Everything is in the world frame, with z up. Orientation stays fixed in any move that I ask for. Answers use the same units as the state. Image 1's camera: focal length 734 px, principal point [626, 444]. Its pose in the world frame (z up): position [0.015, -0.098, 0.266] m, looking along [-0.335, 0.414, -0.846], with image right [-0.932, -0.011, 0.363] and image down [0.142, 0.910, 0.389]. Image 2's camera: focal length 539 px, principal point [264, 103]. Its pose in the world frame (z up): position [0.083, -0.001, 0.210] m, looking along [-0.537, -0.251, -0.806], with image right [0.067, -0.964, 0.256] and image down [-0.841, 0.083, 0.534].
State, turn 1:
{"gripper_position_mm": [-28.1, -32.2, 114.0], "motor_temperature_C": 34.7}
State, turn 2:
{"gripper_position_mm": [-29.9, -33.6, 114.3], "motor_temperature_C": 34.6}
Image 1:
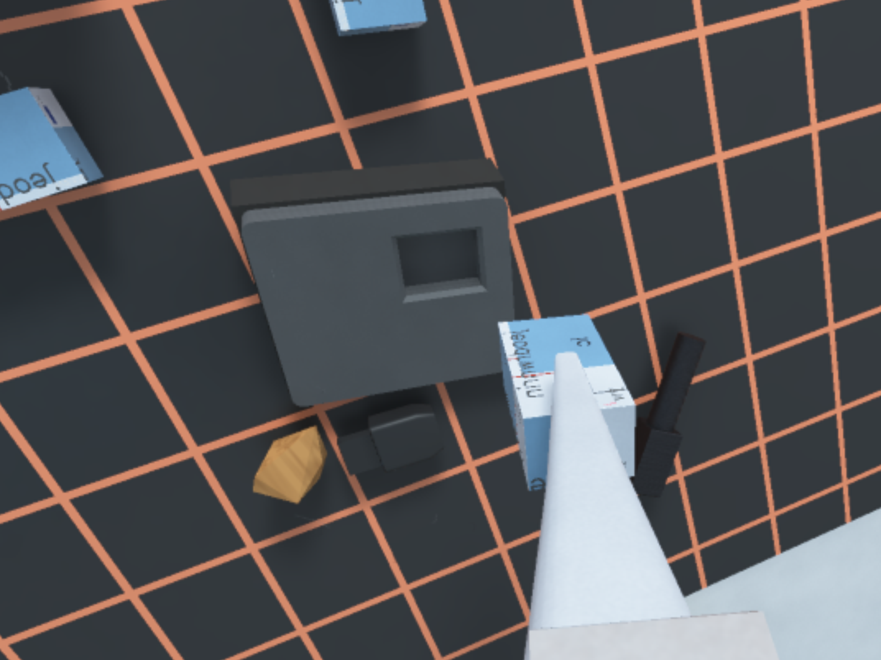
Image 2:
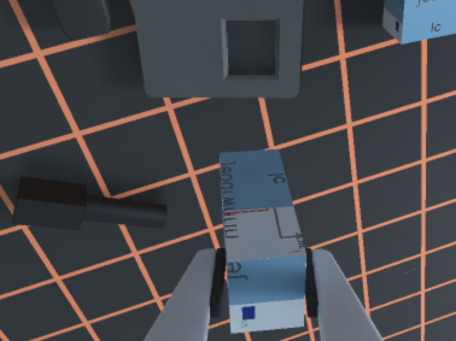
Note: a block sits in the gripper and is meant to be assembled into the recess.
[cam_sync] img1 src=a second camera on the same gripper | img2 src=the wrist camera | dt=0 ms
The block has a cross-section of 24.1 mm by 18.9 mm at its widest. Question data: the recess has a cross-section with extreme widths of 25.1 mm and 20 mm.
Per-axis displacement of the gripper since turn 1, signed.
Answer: [-1.8, -1.4, 0.3]

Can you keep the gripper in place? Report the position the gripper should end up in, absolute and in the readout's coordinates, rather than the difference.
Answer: [-29.9, -33.6, 114.3]

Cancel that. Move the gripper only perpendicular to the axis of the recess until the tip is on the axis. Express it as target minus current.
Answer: [16.9, 1.9, -0.2]
